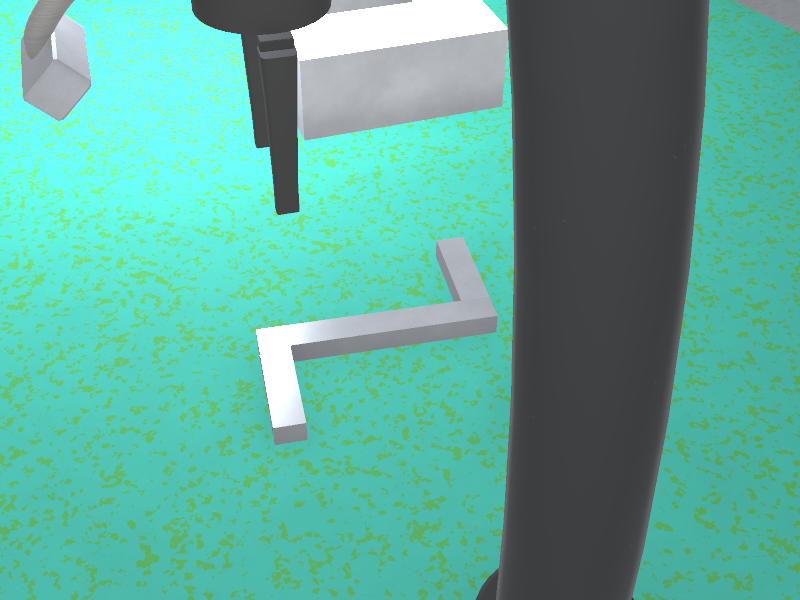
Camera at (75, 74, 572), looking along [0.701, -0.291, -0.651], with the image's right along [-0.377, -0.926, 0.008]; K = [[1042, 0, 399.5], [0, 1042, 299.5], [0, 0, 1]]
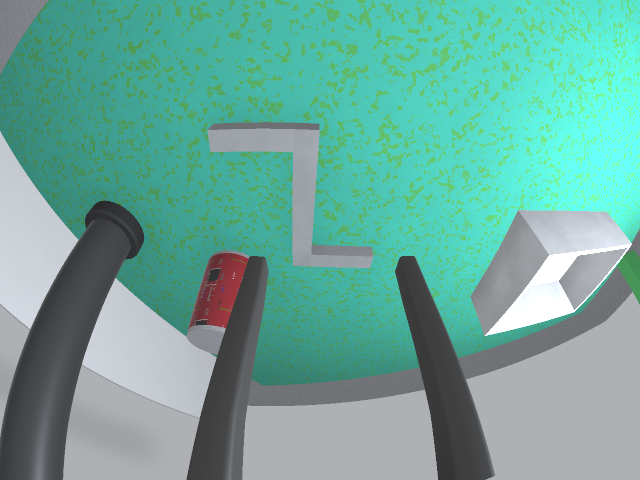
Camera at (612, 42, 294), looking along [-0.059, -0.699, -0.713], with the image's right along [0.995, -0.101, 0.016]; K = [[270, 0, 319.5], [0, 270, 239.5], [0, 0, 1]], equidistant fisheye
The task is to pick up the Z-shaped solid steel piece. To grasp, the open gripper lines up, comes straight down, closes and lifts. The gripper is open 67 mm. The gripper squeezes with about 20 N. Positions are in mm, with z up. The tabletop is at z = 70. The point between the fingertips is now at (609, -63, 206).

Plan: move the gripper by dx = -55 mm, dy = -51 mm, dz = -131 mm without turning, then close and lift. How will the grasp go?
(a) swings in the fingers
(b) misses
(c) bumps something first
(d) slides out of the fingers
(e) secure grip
c
